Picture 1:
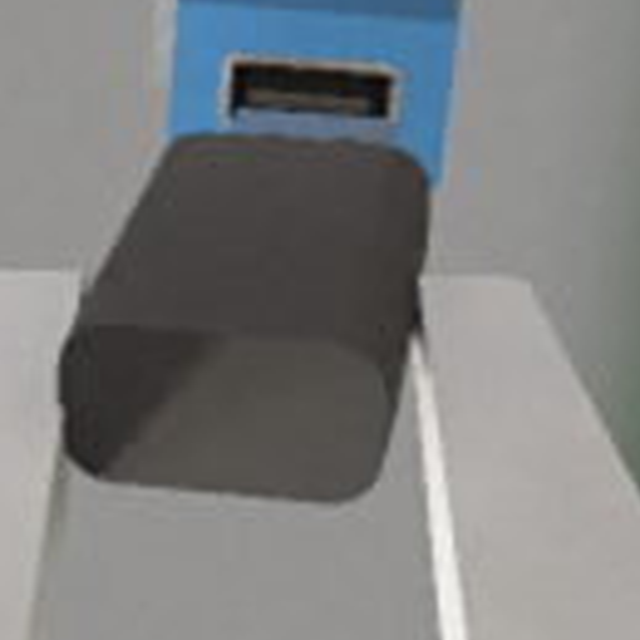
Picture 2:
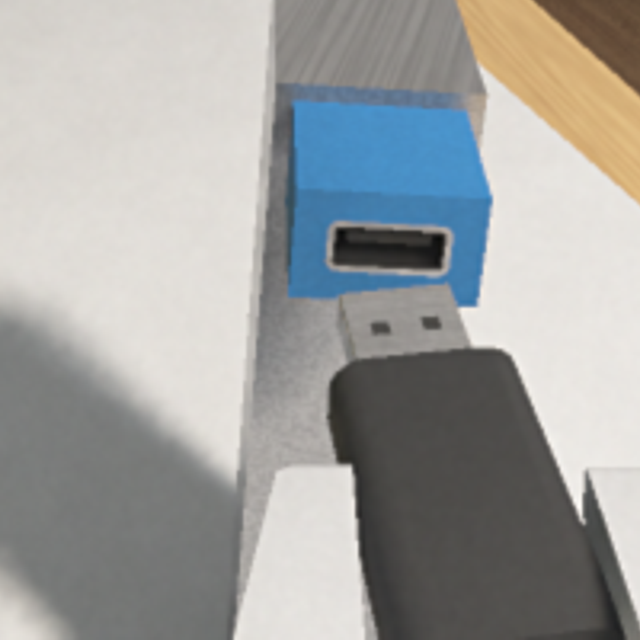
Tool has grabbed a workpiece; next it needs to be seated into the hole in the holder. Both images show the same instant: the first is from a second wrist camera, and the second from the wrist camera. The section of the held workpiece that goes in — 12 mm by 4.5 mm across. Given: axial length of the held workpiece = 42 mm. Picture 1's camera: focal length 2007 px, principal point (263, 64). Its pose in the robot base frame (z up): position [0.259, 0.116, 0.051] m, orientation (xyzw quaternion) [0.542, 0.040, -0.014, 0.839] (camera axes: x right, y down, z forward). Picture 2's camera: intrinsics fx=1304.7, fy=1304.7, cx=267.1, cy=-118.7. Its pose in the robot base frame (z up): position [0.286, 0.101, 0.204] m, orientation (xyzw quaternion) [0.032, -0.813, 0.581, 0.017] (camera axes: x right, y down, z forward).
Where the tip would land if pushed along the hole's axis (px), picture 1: (315, 90)

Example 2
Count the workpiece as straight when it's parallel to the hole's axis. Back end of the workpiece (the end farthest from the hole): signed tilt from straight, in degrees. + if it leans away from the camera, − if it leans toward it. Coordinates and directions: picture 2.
6.3°

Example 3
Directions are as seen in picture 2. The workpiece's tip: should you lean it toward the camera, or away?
away
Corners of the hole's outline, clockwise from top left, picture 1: (231, 60), (394, 73), (387, 132), (226, 119)
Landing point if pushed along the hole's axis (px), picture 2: (385, 253)
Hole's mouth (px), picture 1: (310, 96)
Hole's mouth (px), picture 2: (388, 248)
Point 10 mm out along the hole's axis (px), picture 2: (397, 304)
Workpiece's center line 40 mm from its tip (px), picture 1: (225, 397)
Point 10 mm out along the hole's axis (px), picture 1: (310, 154)
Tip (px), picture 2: (392, 303)

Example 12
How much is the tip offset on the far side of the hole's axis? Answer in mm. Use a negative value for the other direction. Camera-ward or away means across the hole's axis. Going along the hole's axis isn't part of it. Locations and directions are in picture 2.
+0.5

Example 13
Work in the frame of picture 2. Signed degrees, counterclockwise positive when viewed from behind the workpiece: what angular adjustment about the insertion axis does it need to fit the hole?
-3.9

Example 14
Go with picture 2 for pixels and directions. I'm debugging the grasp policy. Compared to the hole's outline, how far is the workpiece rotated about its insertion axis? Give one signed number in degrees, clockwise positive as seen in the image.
-3.9°

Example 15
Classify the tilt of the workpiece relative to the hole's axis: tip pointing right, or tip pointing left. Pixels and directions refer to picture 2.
Left

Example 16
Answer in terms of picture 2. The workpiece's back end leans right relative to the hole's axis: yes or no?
Yes
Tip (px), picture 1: (316, 141)

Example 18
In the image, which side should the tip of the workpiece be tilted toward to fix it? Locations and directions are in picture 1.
Left

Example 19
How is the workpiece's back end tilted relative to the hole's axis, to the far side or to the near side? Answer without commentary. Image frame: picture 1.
Near side

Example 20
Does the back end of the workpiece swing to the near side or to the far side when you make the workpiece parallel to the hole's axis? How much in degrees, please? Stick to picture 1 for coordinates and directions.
Far side, 5.5 deg
